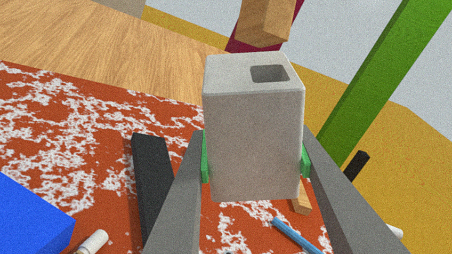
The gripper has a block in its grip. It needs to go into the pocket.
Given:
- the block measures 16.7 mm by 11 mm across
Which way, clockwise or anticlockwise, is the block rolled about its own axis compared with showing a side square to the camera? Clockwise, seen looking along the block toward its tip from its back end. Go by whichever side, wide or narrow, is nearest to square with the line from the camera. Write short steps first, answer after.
Across its tip, its midline runs from (245, 34) to (273, 44)
Square to the camera, that would run from (243, 36) to (276, 43)
So it's rolled about 31° anticlockwise
So: anticlockwise
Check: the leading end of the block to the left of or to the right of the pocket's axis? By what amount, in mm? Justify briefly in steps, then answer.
Tip at (260, 39), pocket at (268, 73)
Gap along the axis ≈ 12.2 mm
Pushed straight in, it lands at (260, 75)
Its miss has a component of 8.2 px to the left
Scale that way ≈ 2.95 px/mm
Offset = 8.2 / 2.95 = 2.8 mm
So: 2.8 mm left
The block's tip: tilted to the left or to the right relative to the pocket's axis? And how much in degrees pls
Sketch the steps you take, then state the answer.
Tip at (260, 39)
10 mm back along its center line: (266, 9)
If it were straight, that would be at (259, 7)
The difference has a component of 6.2 px to the right
At about 3.19 px/mm, that's 6.2 / 3.19 = 1.9 mm
Its back end leans asin(1.9 / 10) = 11° that way, so its tip points to the left
So: 11° left
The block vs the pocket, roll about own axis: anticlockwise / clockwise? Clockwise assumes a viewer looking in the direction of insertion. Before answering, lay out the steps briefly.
Across its tip, its midline runs from (245, 34) to (273, 44)
Matched to the pocket, that would run from (243, 36) to (276, 43)
So it's rolled about 25° anticlockwise
So: anticlockwise
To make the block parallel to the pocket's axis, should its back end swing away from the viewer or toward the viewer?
toward
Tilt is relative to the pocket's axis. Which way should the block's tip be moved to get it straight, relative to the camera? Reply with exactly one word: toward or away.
away
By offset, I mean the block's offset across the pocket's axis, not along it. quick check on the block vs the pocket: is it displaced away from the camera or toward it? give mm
toward the camera, 2.7 mm
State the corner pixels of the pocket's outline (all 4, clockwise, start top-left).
(248, 65), (282, 64), (291, 81), (253, 83)
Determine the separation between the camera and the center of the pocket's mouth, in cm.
12.0 cm
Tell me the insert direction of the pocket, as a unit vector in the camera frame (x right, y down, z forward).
[0.06, 0.88, 0.47]
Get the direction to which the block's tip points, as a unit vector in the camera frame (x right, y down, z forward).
[-0.20, 0.98, -0.02]
